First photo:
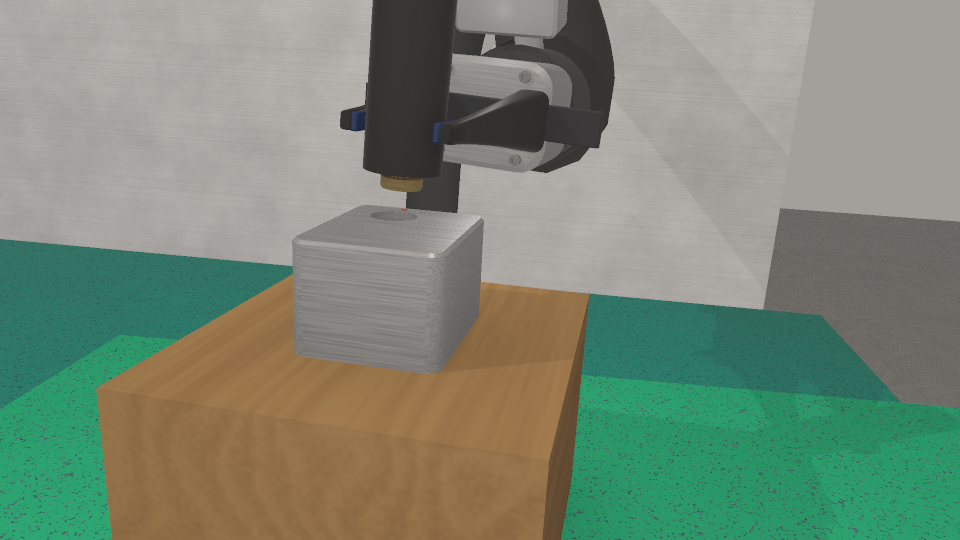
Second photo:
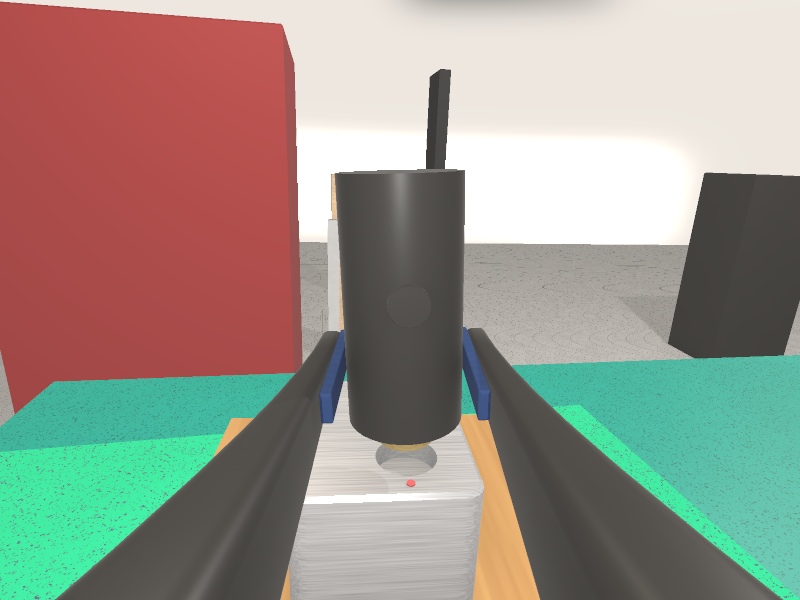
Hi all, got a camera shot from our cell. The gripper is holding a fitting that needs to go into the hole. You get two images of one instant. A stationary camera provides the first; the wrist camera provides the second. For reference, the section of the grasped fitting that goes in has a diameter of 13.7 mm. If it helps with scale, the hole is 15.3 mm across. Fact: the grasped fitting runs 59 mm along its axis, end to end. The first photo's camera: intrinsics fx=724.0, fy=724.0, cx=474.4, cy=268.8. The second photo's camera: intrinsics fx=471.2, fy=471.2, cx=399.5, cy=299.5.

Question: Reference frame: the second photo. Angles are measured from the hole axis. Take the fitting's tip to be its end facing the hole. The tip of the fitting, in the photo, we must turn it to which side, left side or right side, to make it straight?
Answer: left
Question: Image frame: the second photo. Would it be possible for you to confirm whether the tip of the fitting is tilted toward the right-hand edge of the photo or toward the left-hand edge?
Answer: It is tilted toward the right-hand edge.
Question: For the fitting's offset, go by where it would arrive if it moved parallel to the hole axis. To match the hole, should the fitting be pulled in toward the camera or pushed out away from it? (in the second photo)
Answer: Pushed out
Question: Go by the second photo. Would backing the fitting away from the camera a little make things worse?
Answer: No
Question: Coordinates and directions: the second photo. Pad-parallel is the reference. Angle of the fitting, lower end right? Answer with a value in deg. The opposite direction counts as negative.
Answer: 0
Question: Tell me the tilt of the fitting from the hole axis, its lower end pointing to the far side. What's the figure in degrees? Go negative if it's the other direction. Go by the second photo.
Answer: 0
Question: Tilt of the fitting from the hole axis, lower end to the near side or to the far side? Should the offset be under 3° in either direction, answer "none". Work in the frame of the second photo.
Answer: none
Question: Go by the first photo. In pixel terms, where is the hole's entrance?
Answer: [394, 215]
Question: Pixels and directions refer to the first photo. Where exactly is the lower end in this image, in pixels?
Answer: [401, 187]
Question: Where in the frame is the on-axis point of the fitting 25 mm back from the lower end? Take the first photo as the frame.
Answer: [407, 110]
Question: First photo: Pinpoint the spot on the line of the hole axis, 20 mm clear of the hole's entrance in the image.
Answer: [395, 154]
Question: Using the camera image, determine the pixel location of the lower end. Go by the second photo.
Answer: [405, 434]
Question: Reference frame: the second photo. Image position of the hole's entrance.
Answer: [406, 456]
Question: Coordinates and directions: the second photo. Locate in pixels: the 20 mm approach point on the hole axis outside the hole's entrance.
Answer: [409, 382]
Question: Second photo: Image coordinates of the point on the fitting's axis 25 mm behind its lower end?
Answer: [403, 334]
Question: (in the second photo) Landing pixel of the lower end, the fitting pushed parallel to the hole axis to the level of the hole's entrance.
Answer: [404, 466]
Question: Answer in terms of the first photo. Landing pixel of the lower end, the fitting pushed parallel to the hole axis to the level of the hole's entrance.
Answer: [400, 213]
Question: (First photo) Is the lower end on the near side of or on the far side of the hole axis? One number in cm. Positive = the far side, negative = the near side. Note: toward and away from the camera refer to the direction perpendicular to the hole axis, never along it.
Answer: 0.4
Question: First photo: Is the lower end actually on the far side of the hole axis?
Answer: yes
